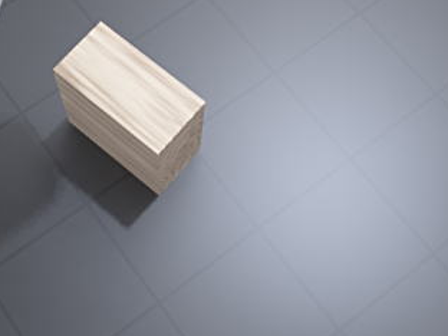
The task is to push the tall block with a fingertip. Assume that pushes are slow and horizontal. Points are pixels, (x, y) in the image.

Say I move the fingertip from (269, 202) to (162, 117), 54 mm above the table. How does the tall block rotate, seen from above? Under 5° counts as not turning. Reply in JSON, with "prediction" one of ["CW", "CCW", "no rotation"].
{"prediction": "no rotation"}
